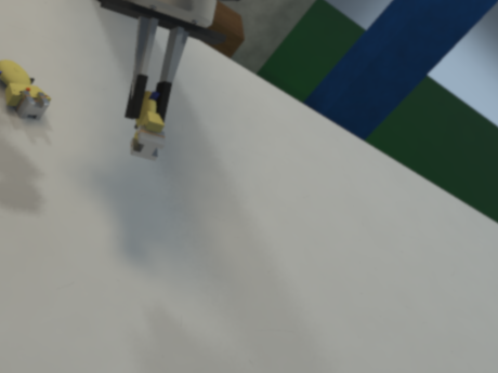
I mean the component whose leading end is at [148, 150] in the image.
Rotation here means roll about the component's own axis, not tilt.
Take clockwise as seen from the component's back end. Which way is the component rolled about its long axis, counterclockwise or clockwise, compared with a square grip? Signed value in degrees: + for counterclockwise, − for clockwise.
+2
